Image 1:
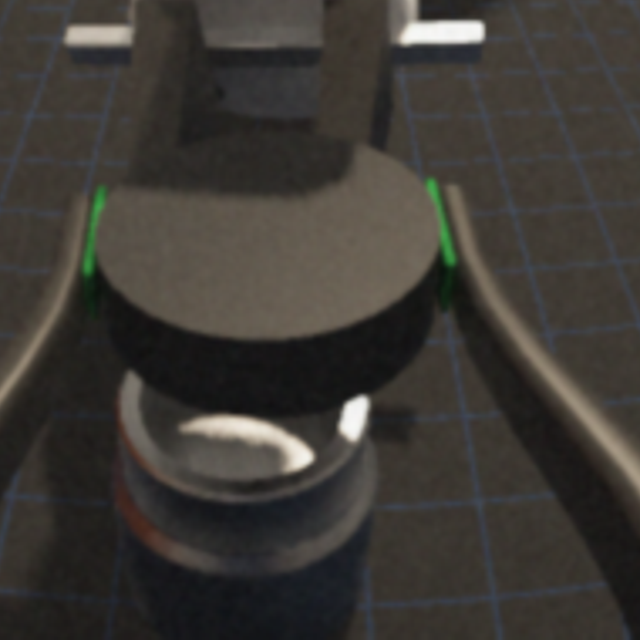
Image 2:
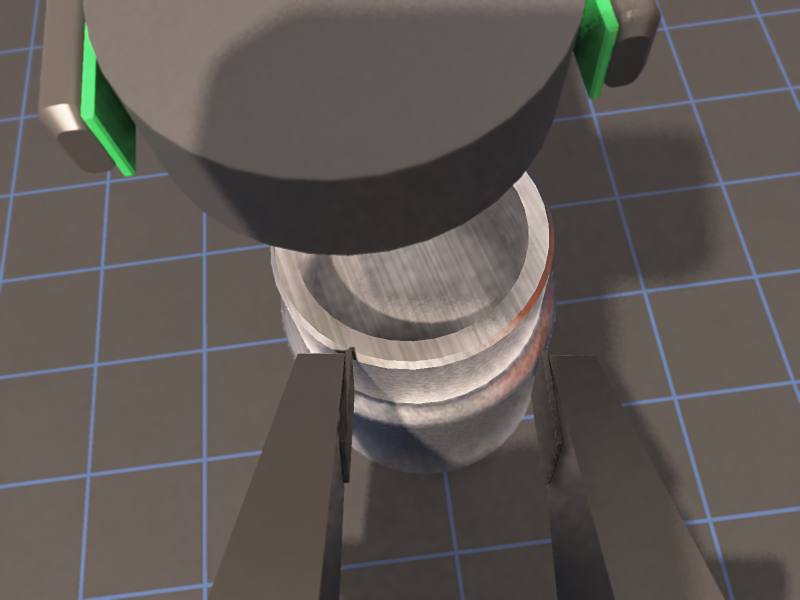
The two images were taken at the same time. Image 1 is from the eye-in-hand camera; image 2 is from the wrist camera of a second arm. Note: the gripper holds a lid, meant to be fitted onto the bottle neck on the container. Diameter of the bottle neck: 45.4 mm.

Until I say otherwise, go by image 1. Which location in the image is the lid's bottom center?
(270, 302)
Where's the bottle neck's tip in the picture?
(242, 398)
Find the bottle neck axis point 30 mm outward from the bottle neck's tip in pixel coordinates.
(239, 283)
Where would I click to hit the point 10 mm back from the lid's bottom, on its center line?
(268, 253)
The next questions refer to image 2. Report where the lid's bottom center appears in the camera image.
(350, 67)
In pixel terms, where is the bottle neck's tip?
(410, 232)
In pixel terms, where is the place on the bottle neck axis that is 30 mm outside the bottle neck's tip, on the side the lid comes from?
(396, 107)
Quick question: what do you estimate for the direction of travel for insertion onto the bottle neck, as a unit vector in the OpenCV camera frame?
[0.07, 0.41, 0.91]
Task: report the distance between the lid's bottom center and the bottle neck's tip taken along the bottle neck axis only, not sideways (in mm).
31.5
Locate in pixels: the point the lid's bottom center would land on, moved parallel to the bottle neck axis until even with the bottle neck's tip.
(376, 205)
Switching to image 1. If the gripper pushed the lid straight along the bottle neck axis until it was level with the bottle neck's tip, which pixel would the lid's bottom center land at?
(269, 423)
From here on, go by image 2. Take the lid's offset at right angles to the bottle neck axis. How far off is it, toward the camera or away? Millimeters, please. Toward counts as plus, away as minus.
-5.9 mm
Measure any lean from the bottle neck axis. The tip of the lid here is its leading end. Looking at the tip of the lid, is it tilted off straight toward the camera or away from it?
Away
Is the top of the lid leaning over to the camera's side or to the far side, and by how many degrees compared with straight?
To the camera's side, 3.6 degrees.
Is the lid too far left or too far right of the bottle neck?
left
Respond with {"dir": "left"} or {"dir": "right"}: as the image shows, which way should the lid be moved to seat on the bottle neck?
{"dir": "right"}
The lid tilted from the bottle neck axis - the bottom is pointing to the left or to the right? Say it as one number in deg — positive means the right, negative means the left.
-1.5
